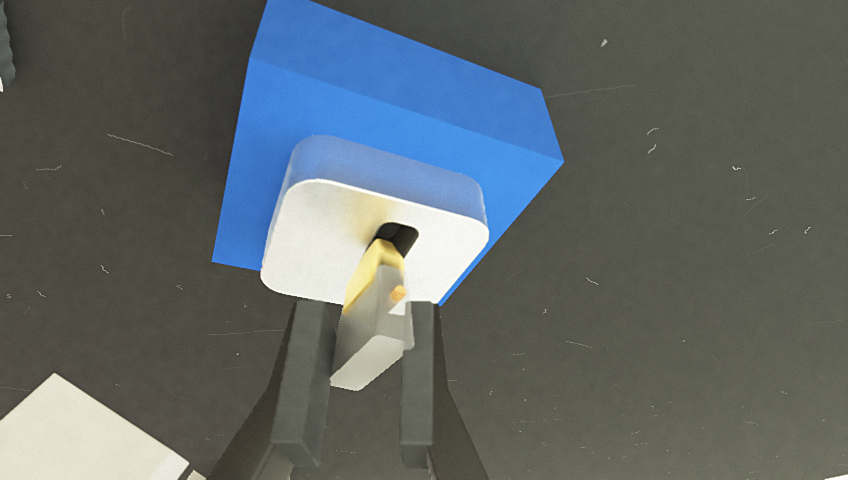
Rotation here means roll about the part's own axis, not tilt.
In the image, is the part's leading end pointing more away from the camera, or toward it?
away

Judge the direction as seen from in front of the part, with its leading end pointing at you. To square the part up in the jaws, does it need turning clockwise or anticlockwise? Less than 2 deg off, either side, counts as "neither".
clockwise

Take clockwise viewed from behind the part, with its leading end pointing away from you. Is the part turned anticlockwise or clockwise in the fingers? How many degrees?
30 deg clockwise

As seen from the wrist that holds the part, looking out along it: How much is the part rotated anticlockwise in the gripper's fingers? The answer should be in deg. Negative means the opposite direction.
-30

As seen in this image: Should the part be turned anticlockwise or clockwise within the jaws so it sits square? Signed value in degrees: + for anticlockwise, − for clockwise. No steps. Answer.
30
